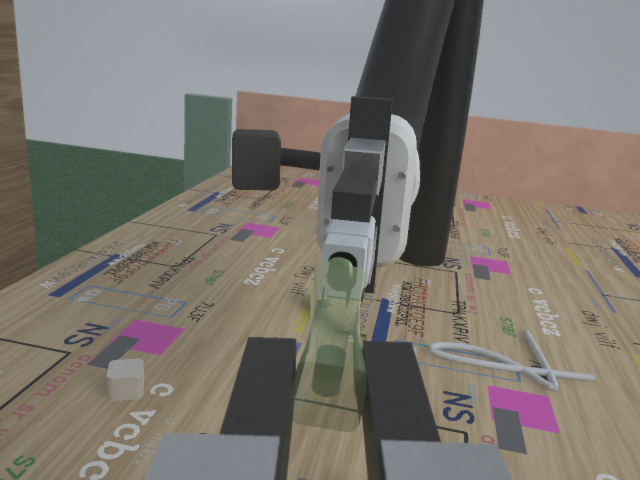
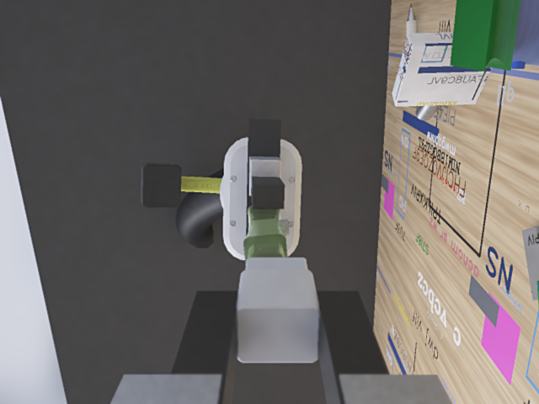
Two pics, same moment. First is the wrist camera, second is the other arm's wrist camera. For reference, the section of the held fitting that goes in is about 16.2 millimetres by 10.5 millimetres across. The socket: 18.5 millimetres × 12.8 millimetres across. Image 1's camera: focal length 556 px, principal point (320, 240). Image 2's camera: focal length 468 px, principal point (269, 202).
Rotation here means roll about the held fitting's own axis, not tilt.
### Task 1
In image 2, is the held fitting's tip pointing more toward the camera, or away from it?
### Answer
Toward
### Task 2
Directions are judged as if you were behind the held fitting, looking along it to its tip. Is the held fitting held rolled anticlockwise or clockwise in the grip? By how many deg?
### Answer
7 degrees clockwise
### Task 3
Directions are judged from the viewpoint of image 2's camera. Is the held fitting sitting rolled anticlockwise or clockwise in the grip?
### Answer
Anticlockwise
